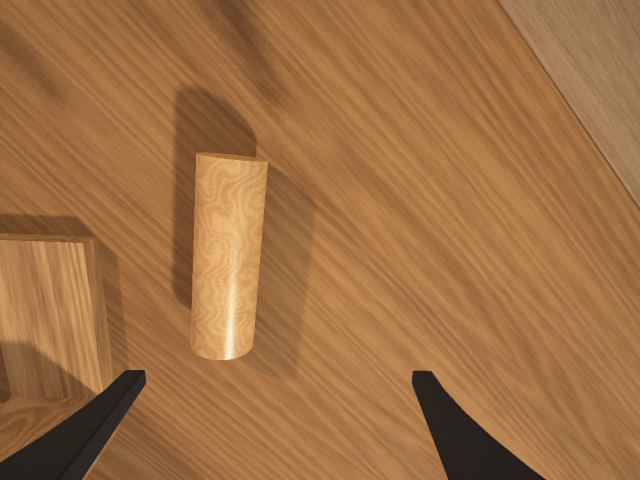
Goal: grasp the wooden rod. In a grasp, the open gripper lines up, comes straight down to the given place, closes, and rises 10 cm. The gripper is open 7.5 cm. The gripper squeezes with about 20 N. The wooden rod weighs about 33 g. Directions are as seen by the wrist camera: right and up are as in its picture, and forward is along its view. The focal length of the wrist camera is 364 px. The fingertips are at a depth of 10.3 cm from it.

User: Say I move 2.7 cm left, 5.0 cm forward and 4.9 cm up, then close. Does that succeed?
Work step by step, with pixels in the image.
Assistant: Open fingertips: [139, 213] and [318, 215]
Their height above the table: 1.7 cm
Way in: clear.
The fingers overlap it by 1.2 cm from their tips.
Width at the pads: 2.8 cm
Once gripped, the pads press on it about 10° from head-on.
Weight: about 33 g
Center of mass: [227, 256], 1.9 cm horizontally from the middle of where it's gripped
The pads can hold that.
Answer: Yes.

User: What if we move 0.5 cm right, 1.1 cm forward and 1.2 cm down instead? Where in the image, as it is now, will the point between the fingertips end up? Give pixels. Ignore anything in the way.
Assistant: [298, 403]

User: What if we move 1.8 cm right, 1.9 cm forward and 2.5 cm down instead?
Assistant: [339, 429]

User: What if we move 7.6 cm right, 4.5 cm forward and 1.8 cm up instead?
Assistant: [480, 291]

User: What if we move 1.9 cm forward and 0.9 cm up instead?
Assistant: [286, 328]
